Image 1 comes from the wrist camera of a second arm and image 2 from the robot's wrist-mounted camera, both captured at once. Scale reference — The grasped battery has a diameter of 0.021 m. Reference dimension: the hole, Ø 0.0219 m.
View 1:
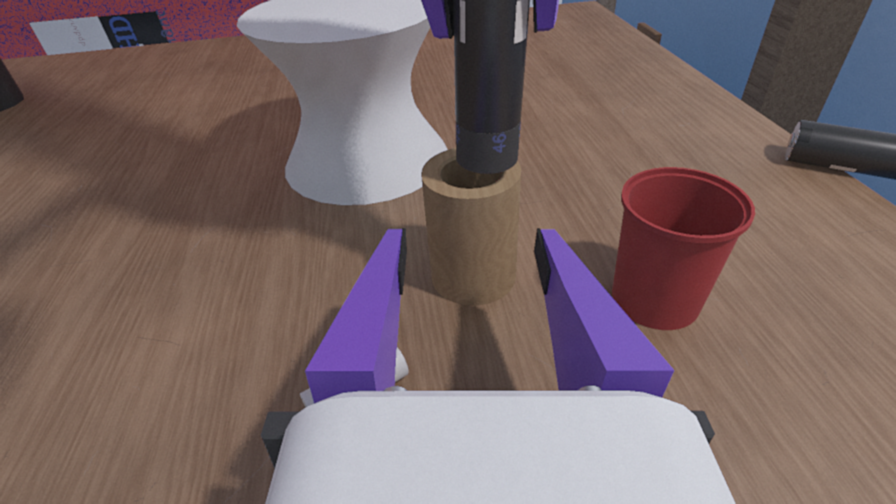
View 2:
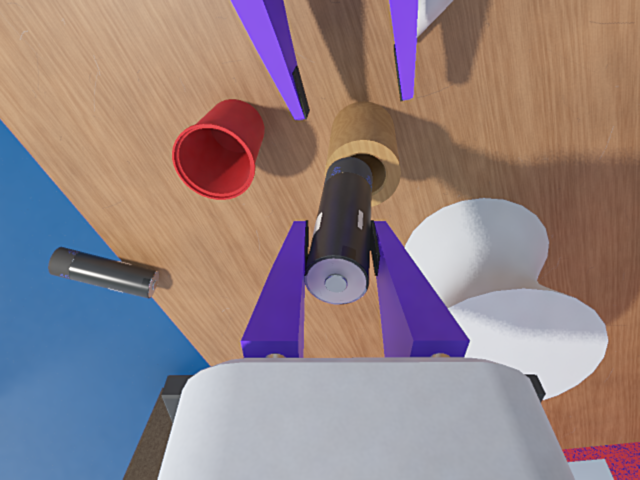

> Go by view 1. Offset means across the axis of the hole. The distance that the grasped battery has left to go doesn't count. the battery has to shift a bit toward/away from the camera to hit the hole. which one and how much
away, 3.3 mm

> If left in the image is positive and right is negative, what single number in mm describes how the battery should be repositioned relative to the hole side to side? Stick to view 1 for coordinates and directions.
+5.6 mm

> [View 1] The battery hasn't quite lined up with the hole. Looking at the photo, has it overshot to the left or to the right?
It has overshot to the right.

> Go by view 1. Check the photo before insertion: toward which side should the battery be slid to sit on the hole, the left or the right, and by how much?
The left, 5.6 mm

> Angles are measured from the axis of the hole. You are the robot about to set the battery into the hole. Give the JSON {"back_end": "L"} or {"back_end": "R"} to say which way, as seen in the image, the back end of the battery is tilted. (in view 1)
{"back_end": "R"}

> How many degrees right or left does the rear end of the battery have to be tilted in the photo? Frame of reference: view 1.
2° left.
